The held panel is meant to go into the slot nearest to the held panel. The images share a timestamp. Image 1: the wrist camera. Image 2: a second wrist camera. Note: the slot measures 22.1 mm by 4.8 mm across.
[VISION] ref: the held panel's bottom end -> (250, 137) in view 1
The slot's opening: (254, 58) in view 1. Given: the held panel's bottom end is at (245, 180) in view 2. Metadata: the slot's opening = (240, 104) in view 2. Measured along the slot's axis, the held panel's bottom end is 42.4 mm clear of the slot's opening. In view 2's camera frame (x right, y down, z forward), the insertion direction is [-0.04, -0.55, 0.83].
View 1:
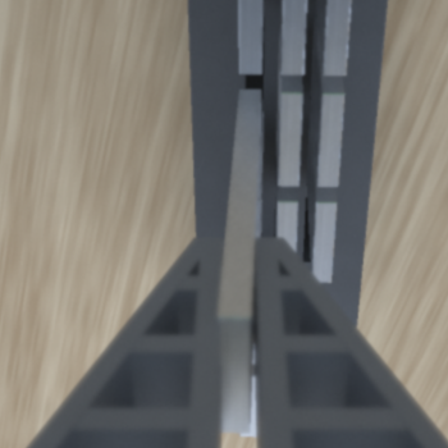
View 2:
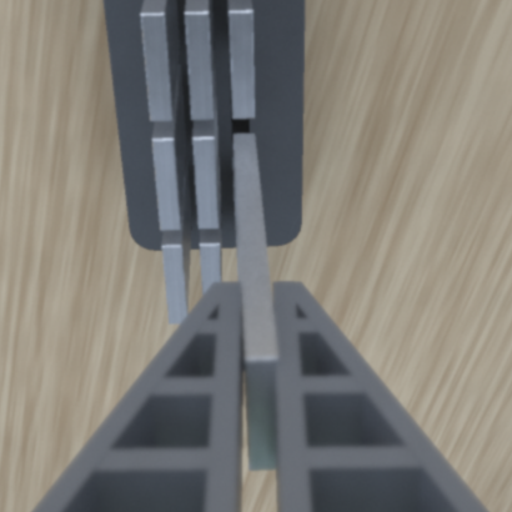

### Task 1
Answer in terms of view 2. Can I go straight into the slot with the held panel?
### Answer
Yes. It's lined up and straight, so guide it straight in.
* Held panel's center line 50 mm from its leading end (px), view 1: (241, 278)
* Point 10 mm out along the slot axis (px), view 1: (253, 74)
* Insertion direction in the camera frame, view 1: [0.04, -0.55, 0.83]
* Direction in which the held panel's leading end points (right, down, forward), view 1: [0.04, -0.55, 0.84]
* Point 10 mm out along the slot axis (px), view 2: (241, 119)
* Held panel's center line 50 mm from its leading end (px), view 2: (255, 319)
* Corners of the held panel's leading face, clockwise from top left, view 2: (233, 133), (254, 132), (256, 223), (236, 224)
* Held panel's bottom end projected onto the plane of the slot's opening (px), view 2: (239, 104)
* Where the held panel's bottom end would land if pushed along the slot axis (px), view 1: (254, 58)
